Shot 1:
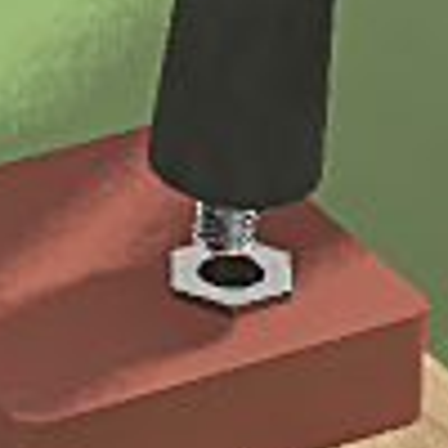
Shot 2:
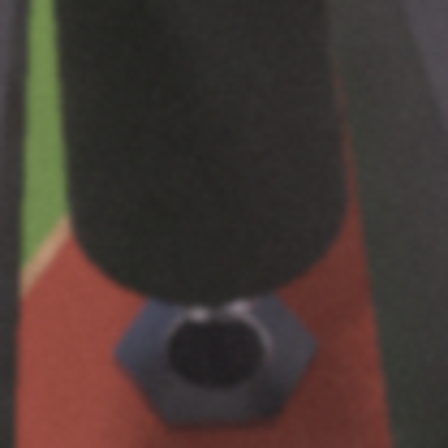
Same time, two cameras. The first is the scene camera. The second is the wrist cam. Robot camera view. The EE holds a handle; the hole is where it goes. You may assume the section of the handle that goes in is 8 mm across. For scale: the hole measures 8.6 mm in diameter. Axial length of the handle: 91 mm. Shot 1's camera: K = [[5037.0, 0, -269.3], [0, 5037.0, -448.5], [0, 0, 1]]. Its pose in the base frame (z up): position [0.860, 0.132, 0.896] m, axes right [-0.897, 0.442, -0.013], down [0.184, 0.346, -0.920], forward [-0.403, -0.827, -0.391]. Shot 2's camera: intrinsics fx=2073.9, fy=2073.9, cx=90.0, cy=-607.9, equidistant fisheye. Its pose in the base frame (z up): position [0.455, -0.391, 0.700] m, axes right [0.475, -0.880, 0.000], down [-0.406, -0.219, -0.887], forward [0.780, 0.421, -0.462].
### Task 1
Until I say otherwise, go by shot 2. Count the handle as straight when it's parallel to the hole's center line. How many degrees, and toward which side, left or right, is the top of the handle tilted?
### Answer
5 degrees, left
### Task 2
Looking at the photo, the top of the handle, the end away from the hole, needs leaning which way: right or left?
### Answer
right
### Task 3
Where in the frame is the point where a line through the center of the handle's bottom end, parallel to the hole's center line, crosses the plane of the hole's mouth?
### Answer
[213, 327]
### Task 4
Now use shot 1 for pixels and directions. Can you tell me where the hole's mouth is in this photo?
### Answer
[231, 270]
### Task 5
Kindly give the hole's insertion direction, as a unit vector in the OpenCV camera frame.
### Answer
[0.01, 0.92, 0.39]
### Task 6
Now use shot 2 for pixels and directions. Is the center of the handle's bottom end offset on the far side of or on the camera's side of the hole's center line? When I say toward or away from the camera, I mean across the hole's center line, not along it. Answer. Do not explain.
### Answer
far side
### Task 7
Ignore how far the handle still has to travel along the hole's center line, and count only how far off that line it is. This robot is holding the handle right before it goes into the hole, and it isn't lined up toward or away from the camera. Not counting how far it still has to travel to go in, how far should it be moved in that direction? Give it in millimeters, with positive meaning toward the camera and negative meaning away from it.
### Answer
+2 mm
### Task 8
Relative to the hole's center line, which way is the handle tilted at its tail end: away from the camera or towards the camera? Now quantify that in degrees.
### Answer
towards, 1°
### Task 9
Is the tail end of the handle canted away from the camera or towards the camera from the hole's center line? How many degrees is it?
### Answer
towards, 1°
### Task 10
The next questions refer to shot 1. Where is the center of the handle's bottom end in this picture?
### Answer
[224, 240]
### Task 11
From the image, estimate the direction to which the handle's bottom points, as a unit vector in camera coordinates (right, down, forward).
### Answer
[-0.06, 0.90, 0.44]
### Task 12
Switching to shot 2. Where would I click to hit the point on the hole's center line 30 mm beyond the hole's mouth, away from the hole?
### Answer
[232, 117]
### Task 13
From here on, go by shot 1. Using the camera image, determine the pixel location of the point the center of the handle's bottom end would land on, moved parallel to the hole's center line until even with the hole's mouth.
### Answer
[223, 278]
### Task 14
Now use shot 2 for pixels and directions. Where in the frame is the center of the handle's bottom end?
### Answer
[216, 287]
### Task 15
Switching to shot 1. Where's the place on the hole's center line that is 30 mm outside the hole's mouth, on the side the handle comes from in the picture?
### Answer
[237, 67]
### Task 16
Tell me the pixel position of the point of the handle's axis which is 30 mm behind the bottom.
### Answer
[249, 42]
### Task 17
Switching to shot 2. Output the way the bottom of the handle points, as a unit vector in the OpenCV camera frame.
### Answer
[0.09, 0.88, 0.46]
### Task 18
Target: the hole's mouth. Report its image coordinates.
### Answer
[216, 347]
